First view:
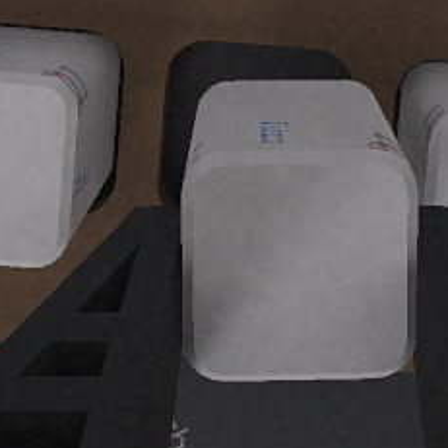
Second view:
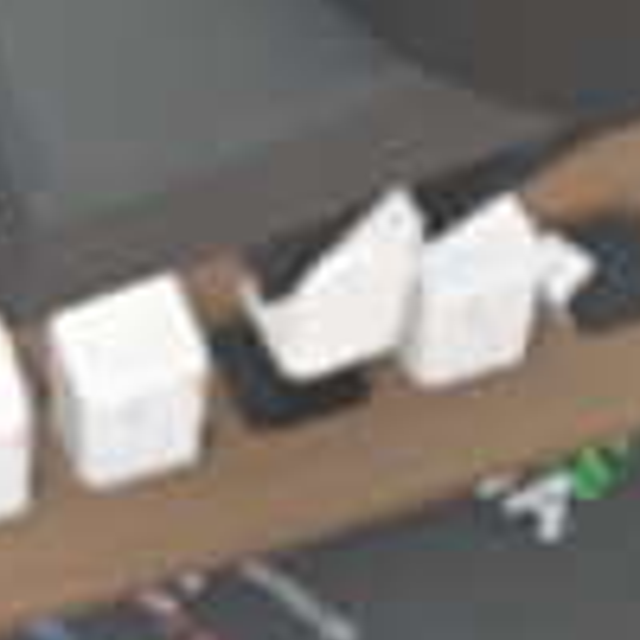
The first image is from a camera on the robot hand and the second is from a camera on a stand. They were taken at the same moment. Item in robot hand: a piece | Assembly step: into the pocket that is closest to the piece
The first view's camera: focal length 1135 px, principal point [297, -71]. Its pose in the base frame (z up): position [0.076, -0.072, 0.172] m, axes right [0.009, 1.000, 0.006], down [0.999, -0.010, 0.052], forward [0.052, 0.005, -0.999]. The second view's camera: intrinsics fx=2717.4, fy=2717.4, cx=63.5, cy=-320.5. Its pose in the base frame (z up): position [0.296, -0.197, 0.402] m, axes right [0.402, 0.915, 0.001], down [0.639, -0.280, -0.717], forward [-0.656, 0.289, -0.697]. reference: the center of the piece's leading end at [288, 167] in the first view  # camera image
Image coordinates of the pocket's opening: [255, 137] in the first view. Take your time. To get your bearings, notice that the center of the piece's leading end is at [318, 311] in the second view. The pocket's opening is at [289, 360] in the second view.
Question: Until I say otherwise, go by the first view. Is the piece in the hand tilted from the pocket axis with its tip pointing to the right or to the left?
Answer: left
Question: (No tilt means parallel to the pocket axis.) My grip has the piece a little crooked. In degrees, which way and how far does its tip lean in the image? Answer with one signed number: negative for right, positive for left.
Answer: 2.1°
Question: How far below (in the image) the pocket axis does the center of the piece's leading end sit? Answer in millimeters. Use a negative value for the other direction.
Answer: 0.5
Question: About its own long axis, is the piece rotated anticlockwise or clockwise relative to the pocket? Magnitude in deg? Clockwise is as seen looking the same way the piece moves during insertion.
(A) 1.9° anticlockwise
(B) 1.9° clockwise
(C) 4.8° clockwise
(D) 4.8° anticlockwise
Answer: D
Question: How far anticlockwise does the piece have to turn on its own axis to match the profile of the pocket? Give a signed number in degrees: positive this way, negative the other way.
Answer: -4.8
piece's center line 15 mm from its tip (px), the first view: [293, 213]
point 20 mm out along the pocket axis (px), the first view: [249, 185]
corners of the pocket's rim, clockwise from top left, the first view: [168, 36], [357, 52], [341, 237], [154, 222]
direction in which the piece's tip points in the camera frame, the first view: [-0.04, -0.07, 1.00]
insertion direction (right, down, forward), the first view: [-0.01, -0.05, 1.00]
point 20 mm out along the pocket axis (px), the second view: [297, 285]
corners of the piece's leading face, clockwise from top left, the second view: [241, 284], [343, 248], [396, 340], [292, 378]
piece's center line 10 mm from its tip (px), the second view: [325, 274]
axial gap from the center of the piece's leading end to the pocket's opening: 11.5 mm
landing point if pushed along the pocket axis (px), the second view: [313, 353]
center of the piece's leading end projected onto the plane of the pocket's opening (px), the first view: [288, 141]
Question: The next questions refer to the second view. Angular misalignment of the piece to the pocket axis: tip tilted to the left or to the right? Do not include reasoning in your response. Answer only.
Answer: left
